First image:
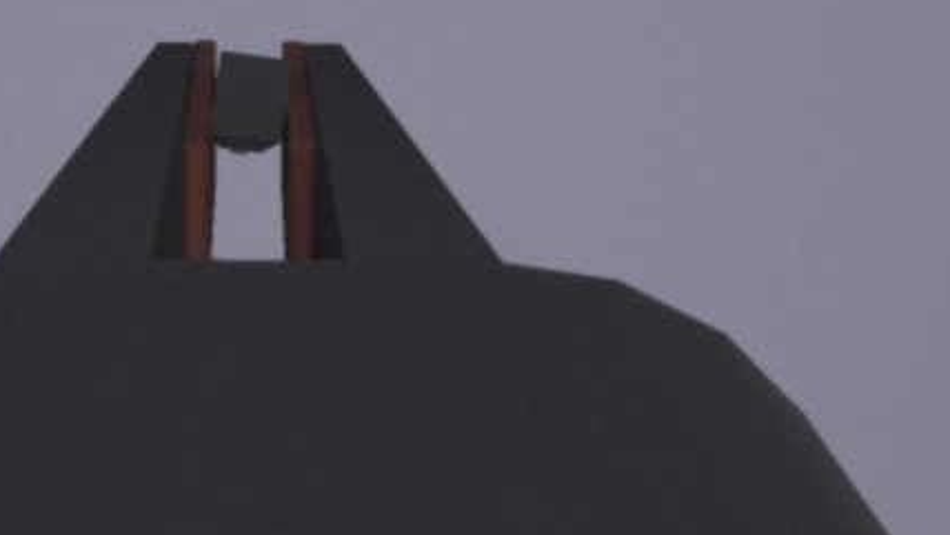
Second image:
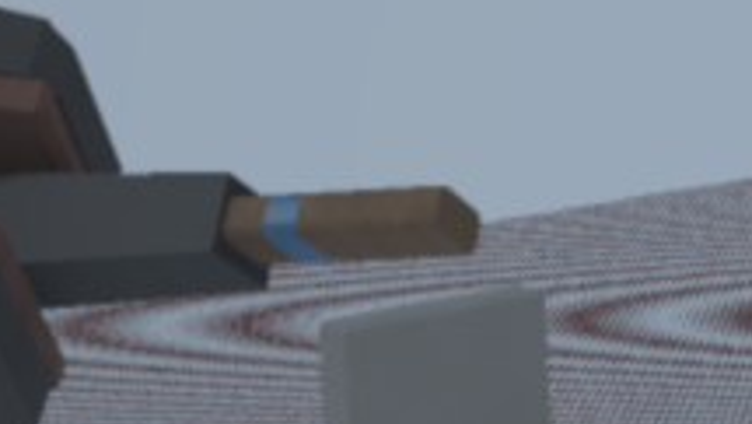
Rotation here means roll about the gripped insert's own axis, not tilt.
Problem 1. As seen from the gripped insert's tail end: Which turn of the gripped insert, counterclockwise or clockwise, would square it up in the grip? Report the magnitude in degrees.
Counterclockwise, 7 degrees

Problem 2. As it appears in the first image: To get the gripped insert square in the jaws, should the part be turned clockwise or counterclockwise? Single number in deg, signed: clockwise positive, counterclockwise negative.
-7

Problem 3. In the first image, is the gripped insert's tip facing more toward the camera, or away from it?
Away

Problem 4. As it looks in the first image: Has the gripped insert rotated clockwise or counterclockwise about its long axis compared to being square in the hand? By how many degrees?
Clockwise, 7 degrees
